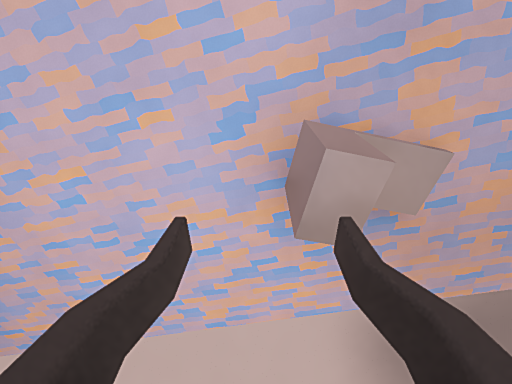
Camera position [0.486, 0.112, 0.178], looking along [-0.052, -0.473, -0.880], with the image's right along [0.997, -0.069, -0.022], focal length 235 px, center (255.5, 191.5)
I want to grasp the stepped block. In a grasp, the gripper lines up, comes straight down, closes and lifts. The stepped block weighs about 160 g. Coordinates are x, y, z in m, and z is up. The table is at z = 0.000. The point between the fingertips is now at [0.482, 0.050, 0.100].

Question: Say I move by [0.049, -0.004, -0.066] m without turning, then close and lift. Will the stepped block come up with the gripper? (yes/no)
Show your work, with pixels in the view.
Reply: Open fingertips: [289, 172] and [382, 172]
Their height above the table: 0.034 m
Way in: clear.
The fingers overlap it by 0.034 m from their tips.
Width at the pads: 0.039 m
Once gripped, the pads press on it about 10° from head-on.
Weight: about 160 g
Center of mass: [340, 176], 0.014 m horizontally from the middle of where it's gripped
The pads can hold that.
Answer: yes
